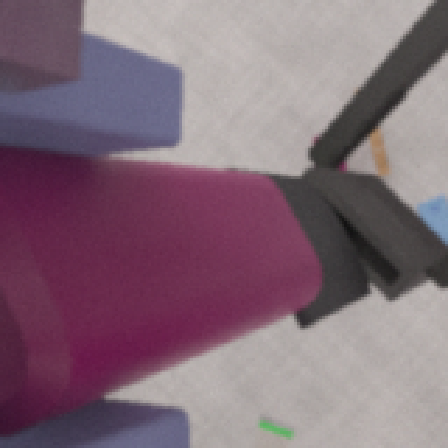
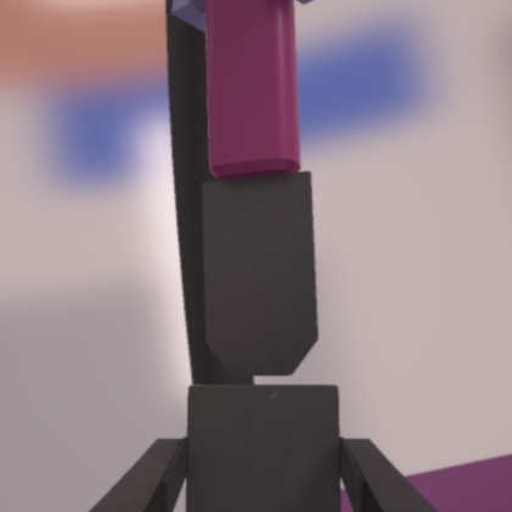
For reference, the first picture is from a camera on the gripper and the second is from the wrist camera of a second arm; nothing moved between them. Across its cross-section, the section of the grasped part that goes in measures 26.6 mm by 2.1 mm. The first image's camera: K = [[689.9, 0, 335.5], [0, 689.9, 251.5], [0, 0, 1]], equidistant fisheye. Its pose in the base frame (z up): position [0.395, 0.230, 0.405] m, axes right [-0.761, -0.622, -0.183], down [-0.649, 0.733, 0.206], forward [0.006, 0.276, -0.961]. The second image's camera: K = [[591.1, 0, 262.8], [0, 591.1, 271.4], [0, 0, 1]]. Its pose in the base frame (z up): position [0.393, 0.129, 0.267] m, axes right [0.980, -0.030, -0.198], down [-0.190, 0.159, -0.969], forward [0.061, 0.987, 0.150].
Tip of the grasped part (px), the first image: (345, 236)
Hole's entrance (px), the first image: (349, 233)
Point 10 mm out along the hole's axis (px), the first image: (333, 235)
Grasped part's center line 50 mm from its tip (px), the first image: (254, 249)
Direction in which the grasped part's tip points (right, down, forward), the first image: [0.27, -0.06, 0.96]
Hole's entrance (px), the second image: (263, 384)
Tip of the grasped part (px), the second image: (262, 375)
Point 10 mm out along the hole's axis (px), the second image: (263, 340)
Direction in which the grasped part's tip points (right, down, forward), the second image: [0.03, 0.99, -0.11]
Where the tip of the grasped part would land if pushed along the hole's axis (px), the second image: (262, 384)
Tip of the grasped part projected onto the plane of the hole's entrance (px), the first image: (348, 235)
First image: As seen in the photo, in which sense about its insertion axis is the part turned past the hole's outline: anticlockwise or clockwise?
clockwise
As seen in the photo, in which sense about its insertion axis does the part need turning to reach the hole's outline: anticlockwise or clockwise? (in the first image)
anticlockwise
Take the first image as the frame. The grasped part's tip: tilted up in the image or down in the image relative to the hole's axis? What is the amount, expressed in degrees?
0 degrees
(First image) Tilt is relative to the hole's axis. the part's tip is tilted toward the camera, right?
no
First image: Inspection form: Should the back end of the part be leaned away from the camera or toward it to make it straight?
The back end should be leaned 4° away from the camera.
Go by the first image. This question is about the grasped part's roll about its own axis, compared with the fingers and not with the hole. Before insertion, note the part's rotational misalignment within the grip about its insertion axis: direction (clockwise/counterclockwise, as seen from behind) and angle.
Counterclockwise, 29°
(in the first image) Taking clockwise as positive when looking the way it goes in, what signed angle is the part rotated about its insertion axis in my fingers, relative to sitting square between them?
-29°
